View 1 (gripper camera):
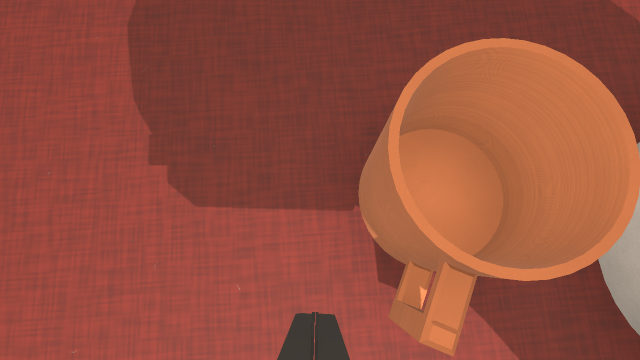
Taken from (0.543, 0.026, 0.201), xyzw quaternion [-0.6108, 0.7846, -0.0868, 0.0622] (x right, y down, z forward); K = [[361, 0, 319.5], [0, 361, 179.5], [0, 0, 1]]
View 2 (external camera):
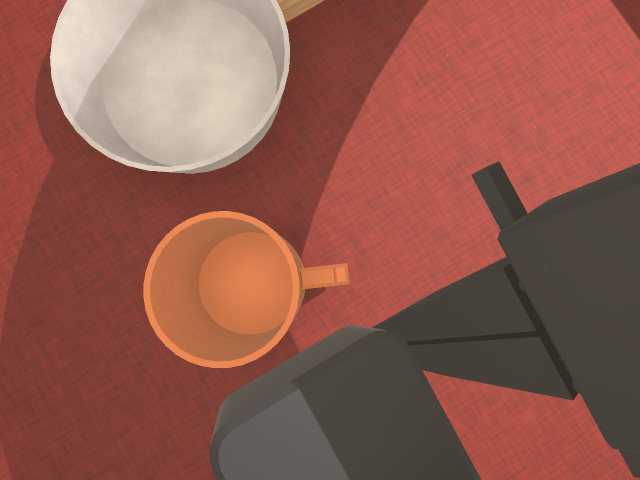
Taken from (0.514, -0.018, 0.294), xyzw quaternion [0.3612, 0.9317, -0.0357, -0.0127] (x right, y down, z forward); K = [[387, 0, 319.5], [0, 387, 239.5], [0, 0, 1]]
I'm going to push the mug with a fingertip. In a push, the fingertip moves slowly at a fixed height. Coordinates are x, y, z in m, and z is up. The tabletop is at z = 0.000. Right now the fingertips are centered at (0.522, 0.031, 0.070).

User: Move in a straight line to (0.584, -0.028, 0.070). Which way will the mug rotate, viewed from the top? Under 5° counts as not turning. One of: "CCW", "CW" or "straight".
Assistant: CW

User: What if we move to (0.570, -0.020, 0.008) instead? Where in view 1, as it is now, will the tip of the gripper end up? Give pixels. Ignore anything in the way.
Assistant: (385, 188)

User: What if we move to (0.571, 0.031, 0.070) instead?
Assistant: (283, 187)

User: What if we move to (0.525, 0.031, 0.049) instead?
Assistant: (313, 306)

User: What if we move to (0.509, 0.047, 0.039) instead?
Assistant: (286, 351)
